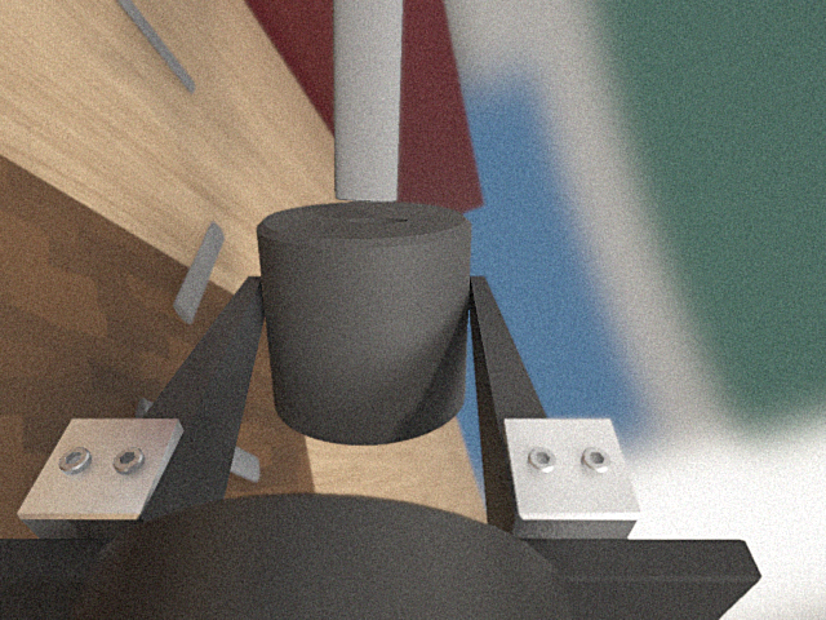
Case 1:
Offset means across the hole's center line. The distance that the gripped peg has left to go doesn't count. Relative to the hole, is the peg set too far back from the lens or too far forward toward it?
Too far forward toward the lens, 4.1 mm.
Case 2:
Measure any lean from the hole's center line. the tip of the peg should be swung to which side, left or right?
right
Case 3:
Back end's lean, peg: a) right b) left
a
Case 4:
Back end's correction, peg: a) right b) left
b
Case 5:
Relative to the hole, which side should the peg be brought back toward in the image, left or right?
Right
